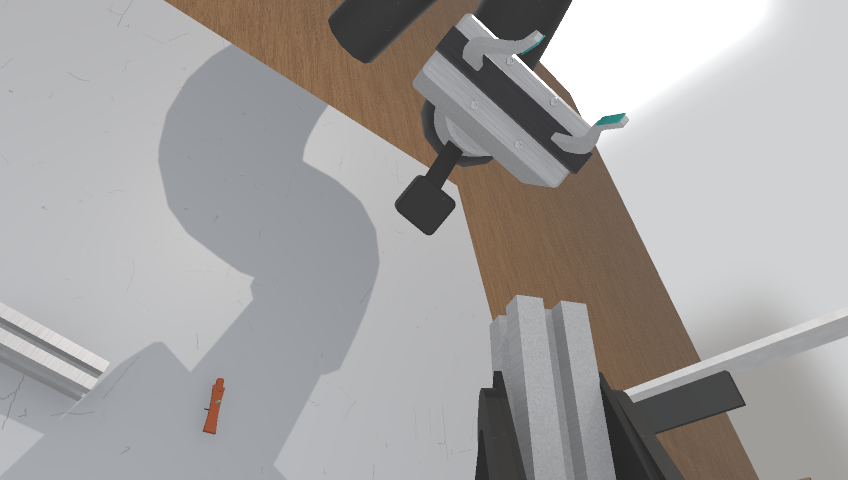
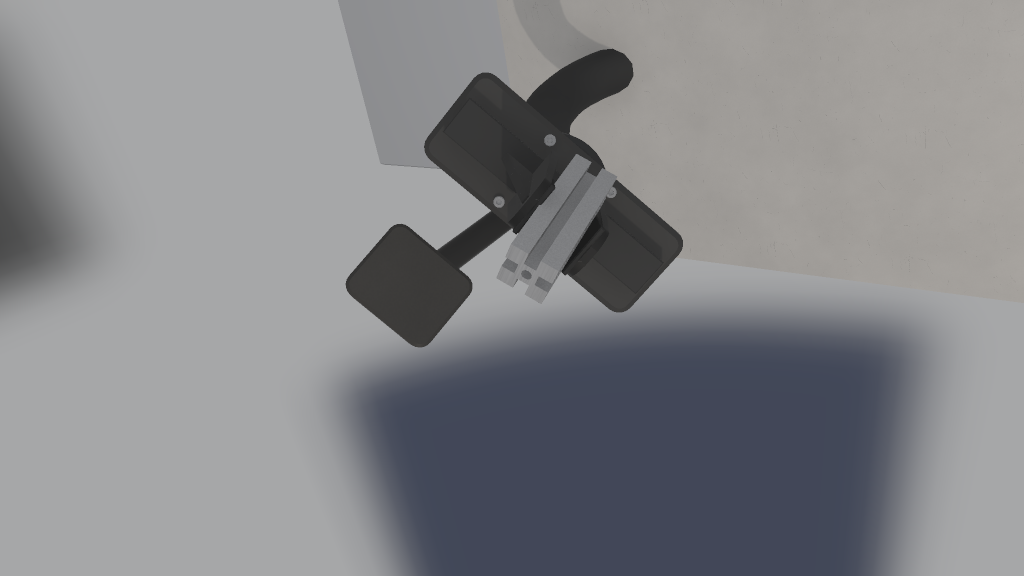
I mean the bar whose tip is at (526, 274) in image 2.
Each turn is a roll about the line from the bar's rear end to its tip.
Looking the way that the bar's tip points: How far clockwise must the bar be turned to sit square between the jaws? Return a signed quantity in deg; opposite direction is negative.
-14
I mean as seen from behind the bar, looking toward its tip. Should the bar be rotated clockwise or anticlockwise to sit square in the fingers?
anticlockwise
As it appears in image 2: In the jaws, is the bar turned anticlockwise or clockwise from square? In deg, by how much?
anticlockwise, 14°
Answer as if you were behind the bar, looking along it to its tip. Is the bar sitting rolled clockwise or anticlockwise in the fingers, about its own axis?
clockwise
